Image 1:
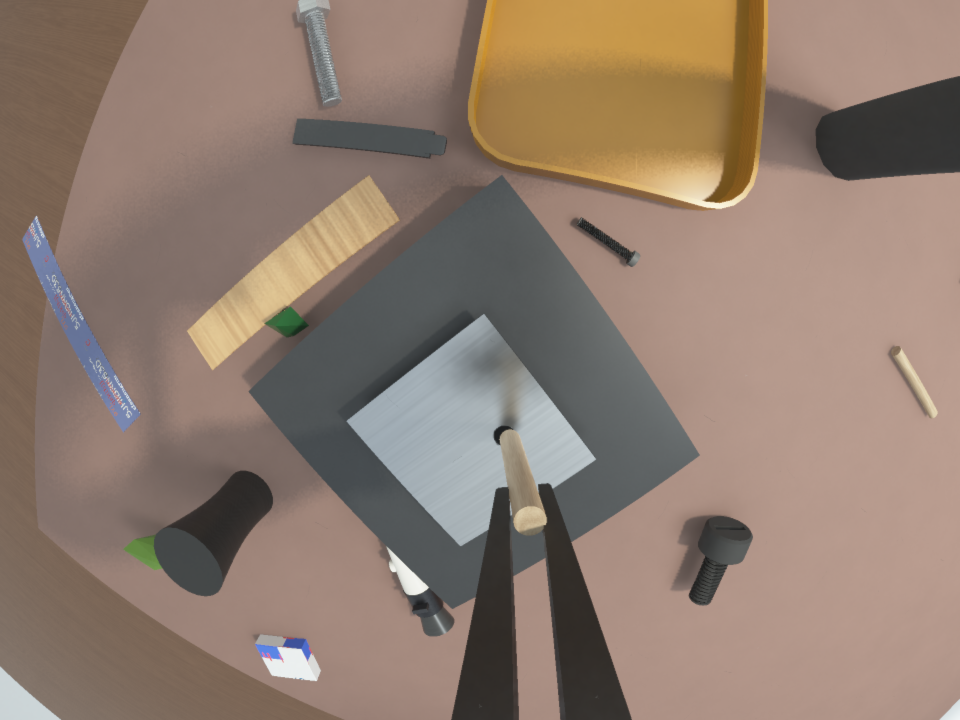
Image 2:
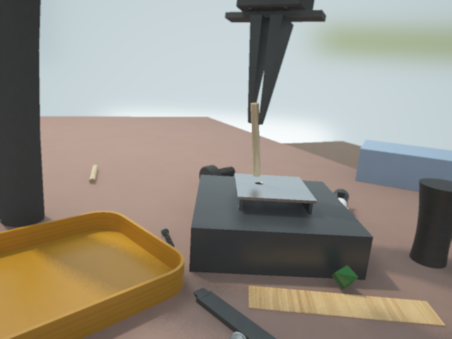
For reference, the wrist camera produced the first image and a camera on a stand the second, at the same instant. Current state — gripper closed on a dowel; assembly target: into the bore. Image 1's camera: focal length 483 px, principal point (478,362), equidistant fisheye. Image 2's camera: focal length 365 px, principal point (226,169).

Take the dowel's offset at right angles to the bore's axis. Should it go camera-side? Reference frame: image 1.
No.

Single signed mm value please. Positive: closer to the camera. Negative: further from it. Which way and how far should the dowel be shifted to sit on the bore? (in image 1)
-2.0

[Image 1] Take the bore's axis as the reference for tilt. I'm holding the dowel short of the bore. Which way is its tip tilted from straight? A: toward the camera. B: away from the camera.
B

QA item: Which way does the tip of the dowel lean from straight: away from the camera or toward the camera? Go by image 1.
The tip leans 7.3° away from the camera.

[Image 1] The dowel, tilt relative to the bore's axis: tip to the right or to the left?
Left

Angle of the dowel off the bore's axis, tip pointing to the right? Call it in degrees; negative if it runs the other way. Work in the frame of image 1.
-3.1

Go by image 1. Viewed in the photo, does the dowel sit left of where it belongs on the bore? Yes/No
No
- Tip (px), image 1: (510,439)
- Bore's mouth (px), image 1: (504,436)
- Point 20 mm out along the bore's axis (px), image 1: (504,458)
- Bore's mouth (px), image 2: (258,183)
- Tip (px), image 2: (256,175)
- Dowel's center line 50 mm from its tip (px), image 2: (255,126)
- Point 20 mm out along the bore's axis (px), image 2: (260,163)
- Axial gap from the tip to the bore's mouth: 8.1 mm
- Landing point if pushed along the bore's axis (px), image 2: (256,183)
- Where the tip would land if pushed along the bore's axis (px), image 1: (509,431)

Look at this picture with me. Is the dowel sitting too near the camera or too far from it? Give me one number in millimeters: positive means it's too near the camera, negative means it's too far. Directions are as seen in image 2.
+0.8 mm

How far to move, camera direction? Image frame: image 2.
0.8 mm away from the camera.
